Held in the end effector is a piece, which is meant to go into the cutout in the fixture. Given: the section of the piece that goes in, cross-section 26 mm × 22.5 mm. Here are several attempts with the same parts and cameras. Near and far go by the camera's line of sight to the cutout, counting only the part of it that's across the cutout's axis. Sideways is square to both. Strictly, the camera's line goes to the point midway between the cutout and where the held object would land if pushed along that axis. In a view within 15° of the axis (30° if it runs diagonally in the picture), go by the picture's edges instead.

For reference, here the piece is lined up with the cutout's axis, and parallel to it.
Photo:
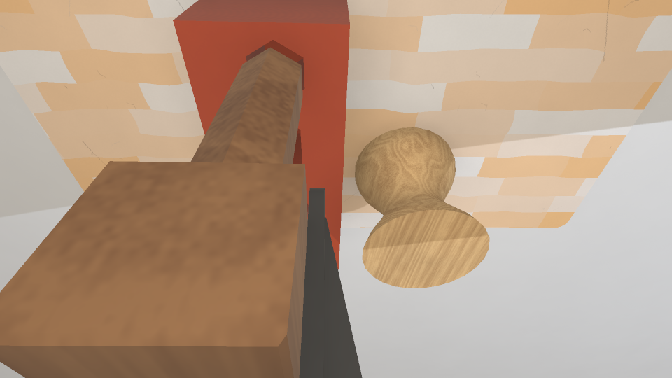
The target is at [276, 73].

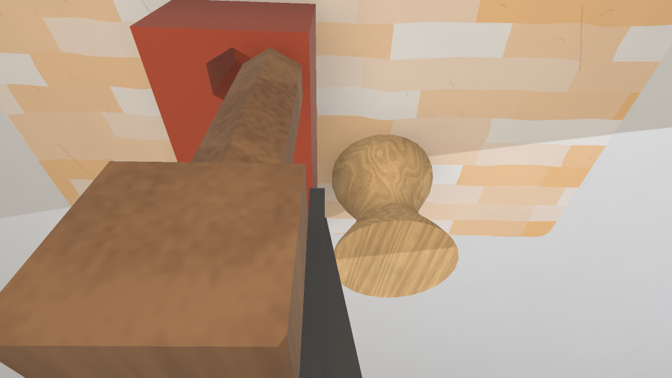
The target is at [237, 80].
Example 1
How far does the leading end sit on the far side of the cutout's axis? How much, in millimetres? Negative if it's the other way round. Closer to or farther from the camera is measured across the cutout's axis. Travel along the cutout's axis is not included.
-9
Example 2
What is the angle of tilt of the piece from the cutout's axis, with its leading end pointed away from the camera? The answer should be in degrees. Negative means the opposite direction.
0
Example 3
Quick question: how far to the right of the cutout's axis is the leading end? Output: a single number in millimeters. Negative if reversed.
13
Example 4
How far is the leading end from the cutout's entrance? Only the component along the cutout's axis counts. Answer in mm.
3 mm

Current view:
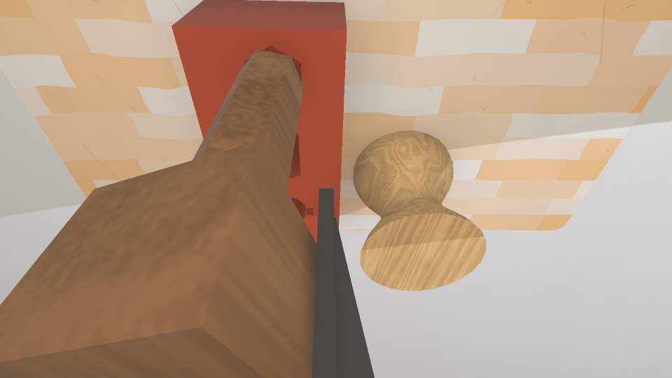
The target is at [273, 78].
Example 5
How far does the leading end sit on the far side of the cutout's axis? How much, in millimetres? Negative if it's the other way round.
-2
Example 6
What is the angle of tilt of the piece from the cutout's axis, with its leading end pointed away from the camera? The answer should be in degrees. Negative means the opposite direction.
0
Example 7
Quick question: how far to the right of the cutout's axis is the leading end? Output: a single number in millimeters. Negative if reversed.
-1
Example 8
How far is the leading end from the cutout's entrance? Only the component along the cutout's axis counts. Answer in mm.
6 mm

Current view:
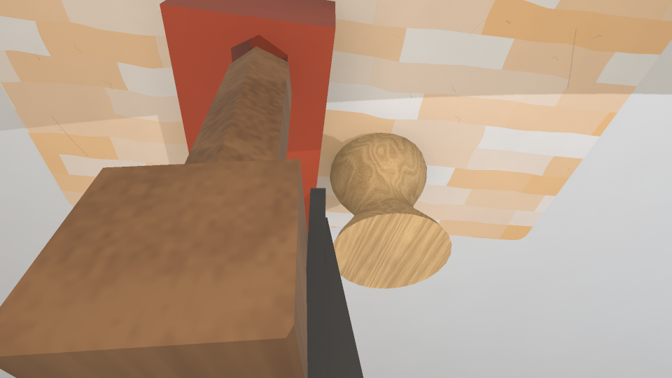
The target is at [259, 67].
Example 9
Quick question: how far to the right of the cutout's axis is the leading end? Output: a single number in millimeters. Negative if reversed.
2
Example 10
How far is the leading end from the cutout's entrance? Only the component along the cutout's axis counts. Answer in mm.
10 mm

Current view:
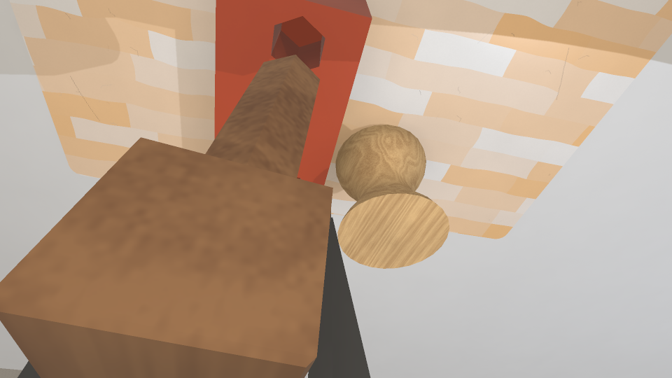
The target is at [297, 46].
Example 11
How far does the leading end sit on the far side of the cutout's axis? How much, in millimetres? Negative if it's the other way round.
6
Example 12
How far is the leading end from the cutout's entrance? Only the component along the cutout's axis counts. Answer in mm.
29 mm

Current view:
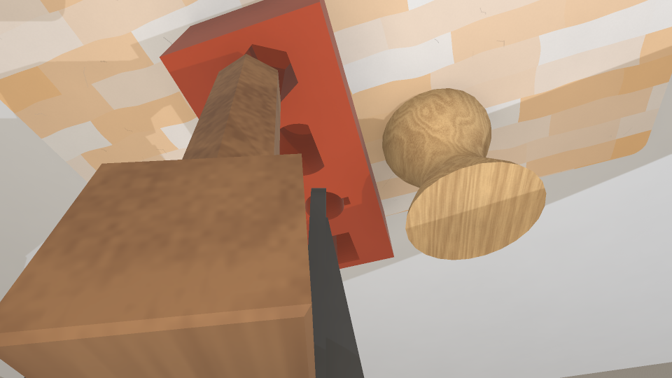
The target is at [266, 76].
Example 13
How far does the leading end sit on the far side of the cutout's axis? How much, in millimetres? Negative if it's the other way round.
4
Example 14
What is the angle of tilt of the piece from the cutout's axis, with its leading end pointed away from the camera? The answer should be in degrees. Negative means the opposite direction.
3
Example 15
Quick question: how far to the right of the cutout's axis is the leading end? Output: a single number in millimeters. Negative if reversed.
-4
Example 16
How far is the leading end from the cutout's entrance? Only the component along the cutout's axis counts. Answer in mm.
6 mm

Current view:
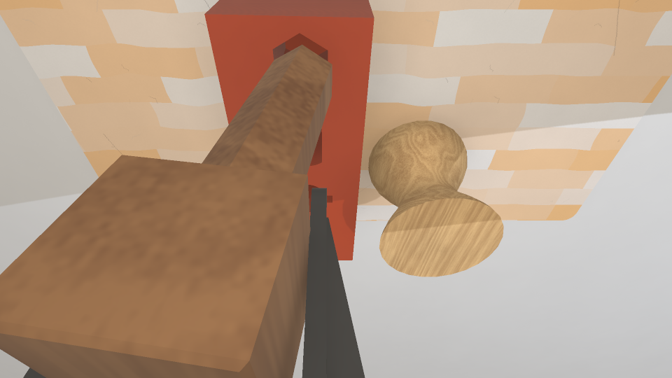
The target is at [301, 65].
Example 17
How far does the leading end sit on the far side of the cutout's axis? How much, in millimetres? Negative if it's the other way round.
-2
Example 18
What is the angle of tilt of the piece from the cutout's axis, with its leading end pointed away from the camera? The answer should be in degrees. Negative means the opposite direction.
-3
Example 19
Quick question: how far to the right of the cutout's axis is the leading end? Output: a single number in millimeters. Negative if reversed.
2
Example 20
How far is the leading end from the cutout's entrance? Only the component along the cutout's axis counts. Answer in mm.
14 mm

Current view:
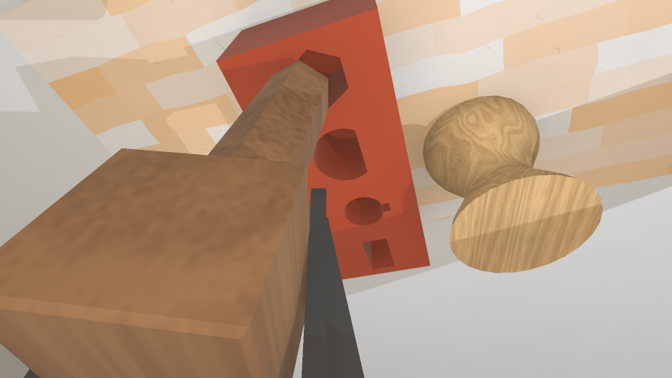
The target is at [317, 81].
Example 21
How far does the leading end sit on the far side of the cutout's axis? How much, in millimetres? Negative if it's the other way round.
4
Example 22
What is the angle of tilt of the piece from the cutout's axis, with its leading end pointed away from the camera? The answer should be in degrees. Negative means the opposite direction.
2
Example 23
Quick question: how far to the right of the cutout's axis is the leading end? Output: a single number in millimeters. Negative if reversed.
-6
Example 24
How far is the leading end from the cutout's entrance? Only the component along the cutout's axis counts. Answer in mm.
5 mm
